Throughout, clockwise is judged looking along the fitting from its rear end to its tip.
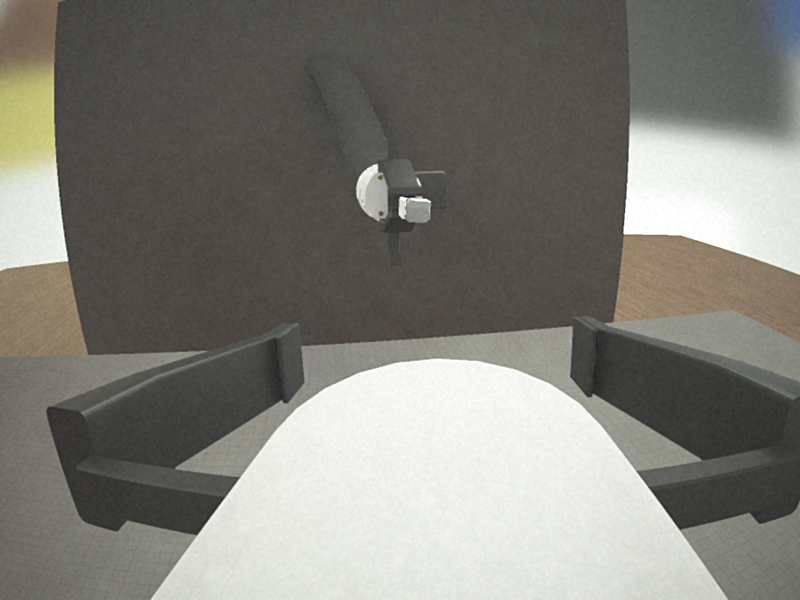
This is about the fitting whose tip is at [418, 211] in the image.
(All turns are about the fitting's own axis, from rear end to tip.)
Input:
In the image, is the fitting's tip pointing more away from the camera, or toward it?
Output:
toward
